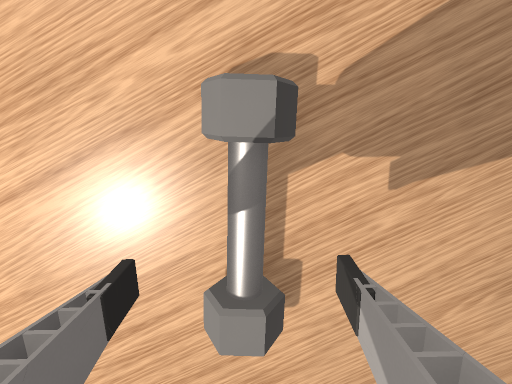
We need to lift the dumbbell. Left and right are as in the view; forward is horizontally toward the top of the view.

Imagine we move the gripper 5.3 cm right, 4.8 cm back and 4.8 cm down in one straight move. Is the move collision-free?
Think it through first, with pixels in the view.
Path of the gripper's tip: (236, 275) to (326, 305)
Height above the table: 8.5 cm to 3.8 cm
After 6.8 cm, a finger hits the dumbbell at (231, 316).
Answer: No.
